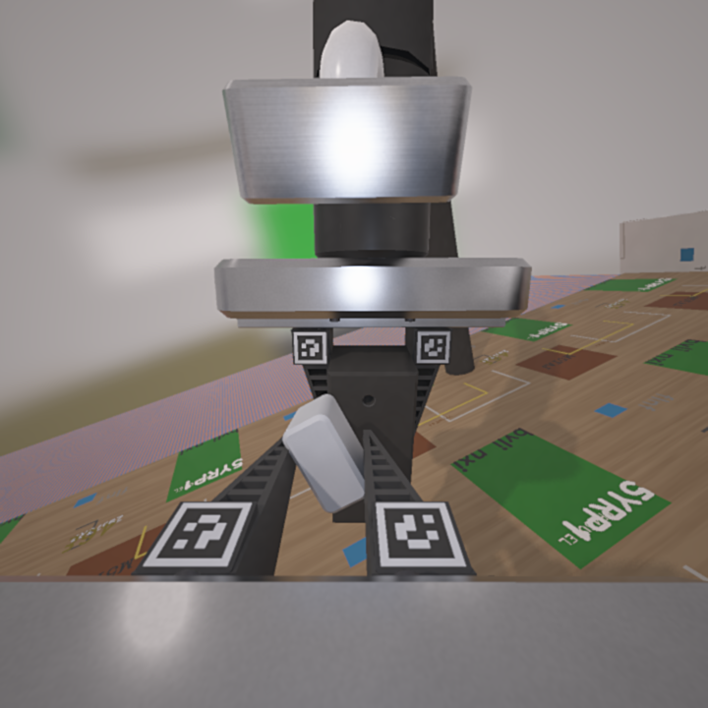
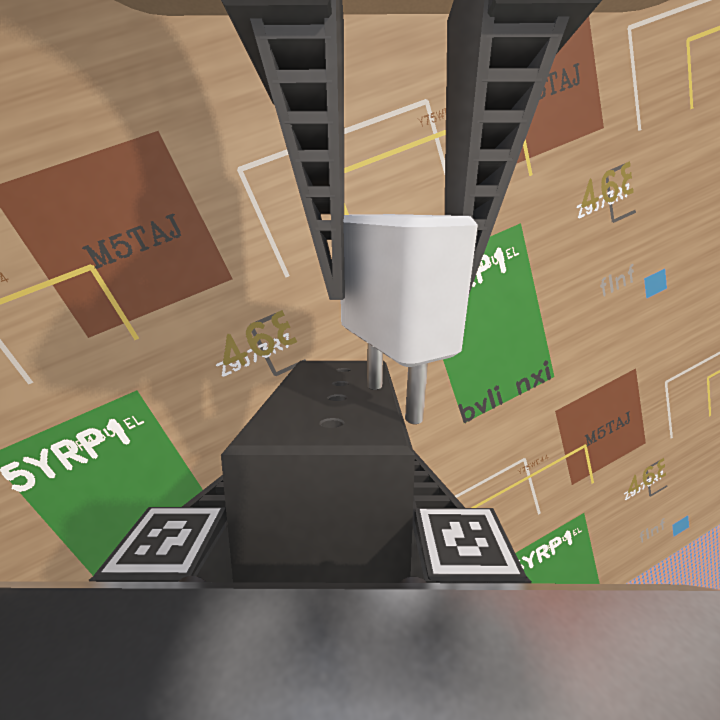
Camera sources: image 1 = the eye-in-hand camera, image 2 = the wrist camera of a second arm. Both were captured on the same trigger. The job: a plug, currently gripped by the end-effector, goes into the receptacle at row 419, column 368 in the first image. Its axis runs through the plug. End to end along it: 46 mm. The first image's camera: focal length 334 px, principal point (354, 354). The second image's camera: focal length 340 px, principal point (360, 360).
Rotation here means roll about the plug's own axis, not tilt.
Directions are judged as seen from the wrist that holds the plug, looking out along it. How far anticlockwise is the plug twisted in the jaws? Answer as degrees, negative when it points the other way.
28
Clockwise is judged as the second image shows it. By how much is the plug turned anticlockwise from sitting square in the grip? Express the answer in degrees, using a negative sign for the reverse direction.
28
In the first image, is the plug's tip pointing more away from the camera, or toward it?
Away
